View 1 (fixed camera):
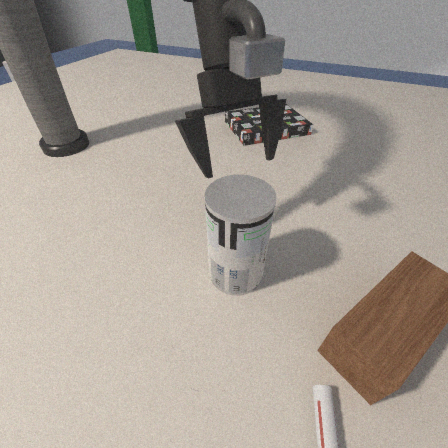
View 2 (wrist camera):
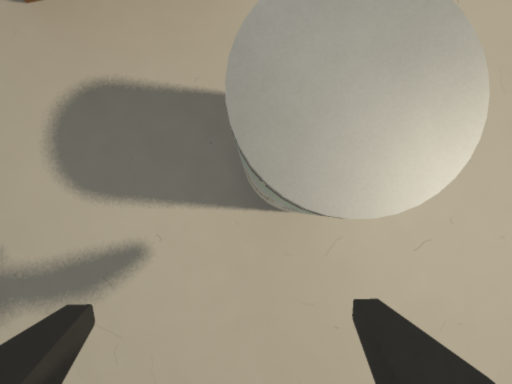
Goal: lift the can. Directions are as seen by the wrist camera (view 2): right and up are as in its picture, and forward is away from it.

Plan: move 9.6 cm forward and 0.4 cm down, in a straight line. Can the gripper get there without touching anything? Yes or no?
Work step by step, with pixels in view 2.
Path of the gripper's tip: (223, 310) to (239, 260)
Height above the table: 10.6 cm to 1.0 cm
After 9.1 cm, the body of the gripper hits the can at (318, 212).
Answer: No
